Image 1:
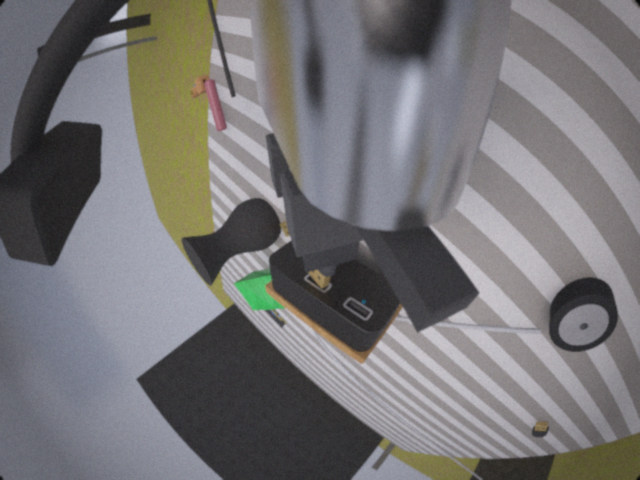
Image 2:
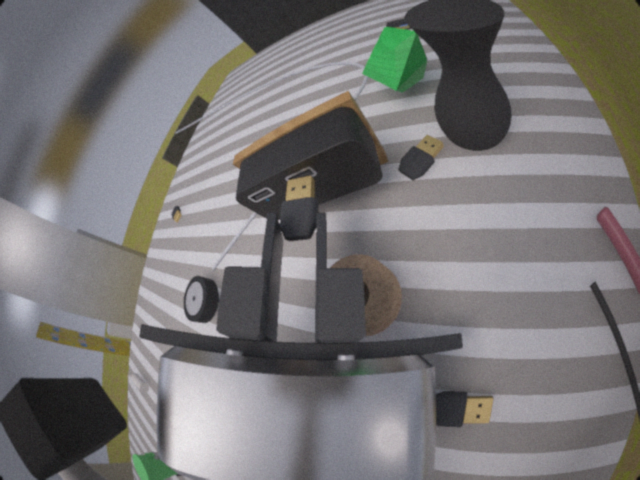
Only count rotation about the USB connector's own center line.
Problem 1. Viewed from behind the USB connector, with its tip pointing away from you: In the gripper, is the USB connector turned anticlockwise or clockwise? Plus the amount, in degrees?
19 deg anticlockwise
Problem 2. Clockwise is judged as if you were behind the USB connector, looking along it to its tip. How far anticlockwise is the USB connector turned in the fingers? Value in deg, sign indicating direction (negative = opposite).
19
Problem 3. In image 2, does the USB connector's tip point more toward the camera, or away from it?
Away
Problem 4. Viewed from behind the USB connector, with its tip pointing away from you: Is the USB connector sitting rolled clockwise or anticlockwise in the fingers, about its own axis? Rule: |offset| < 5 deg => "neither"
Anticlockwise
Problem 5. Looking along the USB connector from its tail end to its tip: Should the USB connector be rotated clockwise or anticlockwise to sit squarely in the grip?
Clockwise
